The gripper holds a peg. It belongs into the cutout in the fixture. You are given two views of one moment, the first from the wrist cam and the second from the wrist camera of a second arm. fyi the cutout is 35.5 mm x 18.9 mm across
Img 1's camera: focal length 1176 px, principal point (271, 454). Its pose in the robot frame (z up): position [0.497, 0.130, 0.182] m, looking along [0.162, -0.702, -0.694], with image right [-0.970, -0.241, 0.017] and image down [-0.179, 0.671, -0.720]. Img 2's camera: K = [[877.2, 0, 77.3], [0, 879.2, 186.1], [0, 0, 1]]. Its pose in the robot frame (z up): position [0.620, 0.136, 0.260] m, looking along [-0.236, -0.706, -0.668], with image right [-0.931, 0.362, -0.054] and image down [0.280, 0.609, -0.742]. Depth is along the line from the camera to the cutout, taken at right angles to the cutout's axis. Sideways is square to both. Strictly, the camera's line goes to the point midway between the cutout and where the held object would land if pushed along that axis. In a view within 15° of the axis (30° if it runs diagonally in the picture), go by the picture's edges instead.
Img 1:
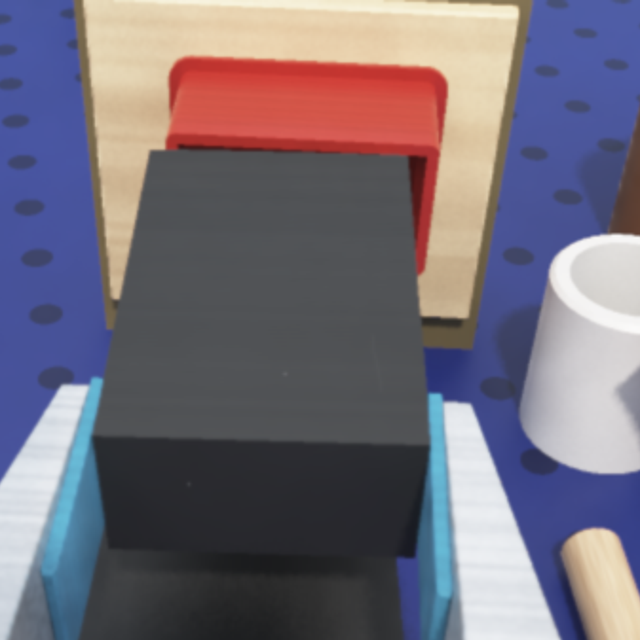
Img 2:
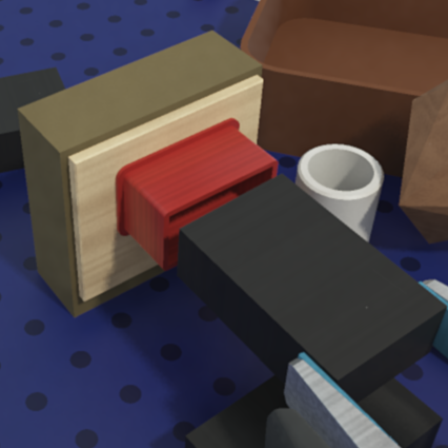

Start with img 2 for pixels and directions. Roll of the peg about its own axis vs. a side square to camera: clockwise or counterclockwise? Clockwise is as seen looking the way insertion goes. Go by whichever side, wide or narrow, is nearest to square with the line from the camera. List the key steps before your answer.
Across its tip, its midline runs from (177, 252) to (278, 197)
Square to the camera, that would run from (185, 271) to (273, 176)
So it's rolled about 34° clockwise
Answer: Clockwise
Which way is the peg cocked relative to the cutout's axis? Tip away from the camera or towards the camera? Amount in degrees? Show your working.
Tip at (229, 224)
50 mm back along its center line: (369, 350)
If it were straight, that would be at (366, 349)
The difference has a component of 3.6 px away from the camera
At about 1.62 px/mm, that's 3.6 / 1.62 = 2.2 mm
Its tail end leans asin(2.2 / 50) = 3° that way, so its tip points towards the camera
Answer: Towards, 3°
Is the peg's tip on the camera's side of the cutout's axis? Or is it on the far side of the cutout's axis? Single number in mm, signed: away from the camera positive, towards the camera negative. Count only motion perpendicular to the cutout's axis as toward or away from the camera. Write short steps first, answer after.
Img 2: tip at (229, 224), cutout at (220, 215)
Img 1: tip at (277, 209), cutout at (299, 207)
Let g be the gap along the axis, d the offset away from img 2's camera, and s the offset downward in img 2
s ≈ 0.1 mm
In img 2 it looks 3.2 mm out along the axis: 0.84 g + 0.54 d = 3.2
In img 1 it looks -3.0 mm across the axis (right is positive): 0.6 d - 0.8 s = -3.0
Solving: g = 6.9 mm, d = -4.9 mm
Answer: -4.9
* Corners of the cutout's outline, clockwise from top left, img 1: (177, 144), (427, 156), (414, 267), (181, 255)
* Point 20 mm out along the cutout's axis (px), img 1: (292, 287)
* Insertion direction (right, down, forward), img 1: [0.07, -0.69, 0.72]
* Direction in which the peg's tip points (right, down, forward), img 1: [0.04, -0.72, 0.70]
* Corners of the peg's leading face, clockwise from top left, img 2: (179, 228), (281, 173), (274, 220), (176, 275)
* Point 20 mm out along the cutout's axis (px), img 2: (268, 259)
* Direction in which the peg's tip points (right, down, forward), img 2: [-0.55, -0.56, 0.62]
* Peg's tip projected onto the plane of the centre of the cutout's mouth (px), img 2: (213, 209)
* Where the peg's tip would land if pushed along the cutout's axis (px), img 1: (280, 183)
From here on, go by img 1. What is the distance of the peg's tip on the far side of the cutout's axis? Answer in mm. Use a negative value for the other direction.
-3.8
